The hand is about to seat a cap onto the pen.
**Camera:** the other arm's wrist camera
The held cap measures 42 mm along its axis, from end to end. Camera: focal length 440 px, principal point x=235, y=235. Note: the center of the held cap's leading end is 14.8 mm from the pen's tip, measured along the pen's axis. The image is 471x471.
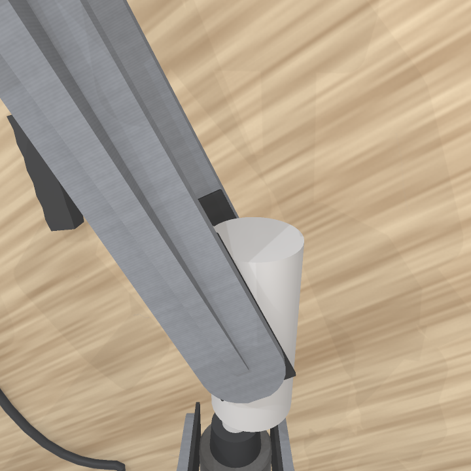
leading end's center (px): x=251, y=398
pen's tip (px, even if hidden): x=235, y=405
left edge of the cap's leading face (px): x=211, y=398
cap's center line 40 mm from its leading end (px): x=254, y=248
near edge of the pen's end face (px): x=235, y=412
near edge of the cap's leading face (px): x=251, y=432
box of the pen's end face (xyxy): [227, 399, 243, 412]
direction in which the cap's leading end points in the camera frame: [0.00, 0.89, 0.46]
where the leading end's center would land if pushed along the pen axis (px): x=250, y=442
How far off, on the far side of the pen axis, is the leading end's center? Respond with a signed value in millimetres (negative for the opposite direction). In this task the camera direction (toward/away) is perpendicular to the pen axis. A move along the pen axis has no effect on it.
-11
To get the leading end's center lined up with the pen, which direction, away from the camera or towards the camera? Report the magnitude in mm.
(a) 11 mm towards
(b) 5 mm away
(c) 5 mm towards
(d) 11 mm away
d
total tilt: 0 deg
